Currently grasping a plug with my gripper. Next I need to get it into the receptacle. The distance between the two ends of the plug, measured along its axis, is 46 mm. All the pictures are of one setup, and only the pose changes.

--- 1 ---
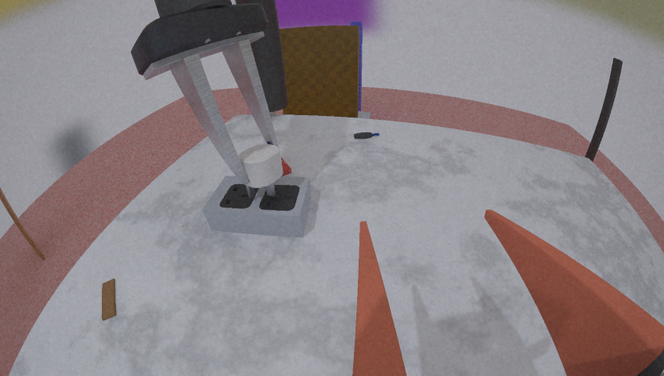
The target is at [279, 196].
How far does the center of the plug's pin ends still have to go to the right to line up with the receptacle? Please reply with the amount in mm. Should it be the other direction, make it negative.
13.2

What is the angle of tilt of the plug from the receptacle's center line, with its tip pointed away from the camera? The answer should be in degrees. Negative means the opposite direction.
-5

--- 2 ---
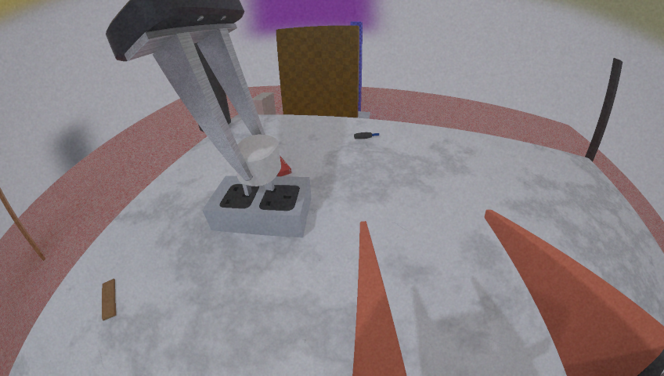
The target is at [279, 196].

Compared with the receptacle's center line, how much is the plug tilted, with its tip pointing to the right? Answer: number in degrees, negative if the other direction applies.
-1

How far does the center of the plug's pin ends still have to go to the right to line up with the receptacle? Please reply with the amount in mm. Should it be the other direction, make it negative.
14.7

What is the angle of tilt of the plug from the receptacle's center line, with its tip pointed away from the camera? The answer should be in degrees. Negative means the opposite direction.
5
